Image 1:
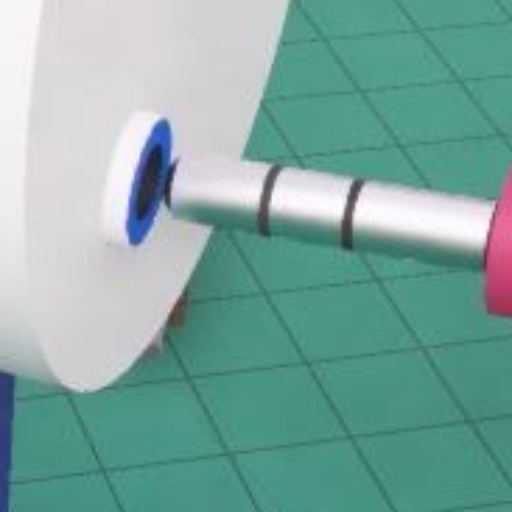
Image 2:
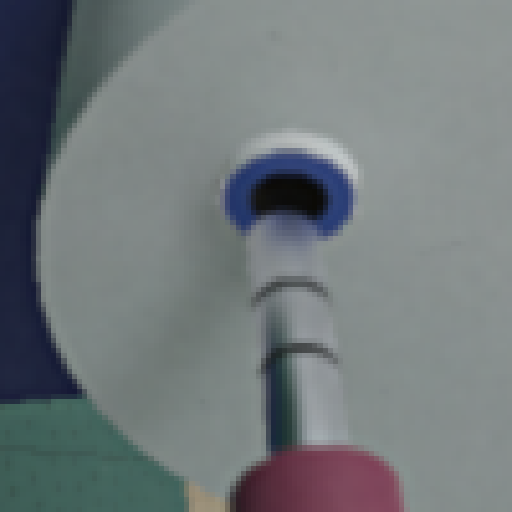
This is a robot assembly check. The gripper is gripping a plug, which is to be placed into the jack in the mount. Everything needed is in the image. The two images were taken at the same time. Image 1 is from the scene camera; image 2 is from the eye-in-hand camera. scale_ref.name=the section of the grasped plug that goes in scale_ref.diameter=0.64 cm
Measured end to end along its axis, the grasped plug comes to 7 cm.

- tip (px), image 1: (172, 184)
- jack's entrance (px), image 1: (149, 182)
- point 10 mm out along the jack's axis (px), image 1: (256, 209)
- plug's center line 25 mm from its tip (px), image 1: (446, 230)
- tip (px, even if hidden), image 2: (281, 232)
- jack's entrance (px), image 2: (289, 200)
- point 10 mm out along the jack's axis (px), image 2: (289, 282)
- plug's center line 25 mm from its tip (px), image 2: (309, 449)
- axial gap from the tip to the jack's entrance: 1.5 mm
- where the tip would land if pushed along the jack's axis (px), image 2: (282, 220)
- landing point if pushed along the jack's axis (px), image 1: (156, 180)
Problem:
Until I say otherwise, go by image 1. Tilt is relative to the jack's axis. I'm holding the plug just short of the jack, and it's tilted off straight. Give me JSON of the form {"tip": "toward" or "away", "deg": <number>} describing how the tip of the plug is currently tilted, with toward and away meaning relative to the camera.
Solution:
{"tip": "away", "deg": 3}
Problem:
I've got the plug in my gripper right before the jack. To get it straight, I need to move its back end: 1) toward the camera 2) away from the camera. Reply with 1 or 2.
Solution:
2
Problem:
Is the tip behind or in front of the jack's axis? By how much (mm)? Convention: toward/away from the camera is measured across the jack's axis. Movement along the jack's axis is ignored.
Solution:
behind, 2.5 mm
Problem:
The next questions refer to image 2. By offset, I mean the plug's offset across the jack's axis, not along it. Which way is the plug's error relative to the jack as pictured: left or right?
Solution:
Left
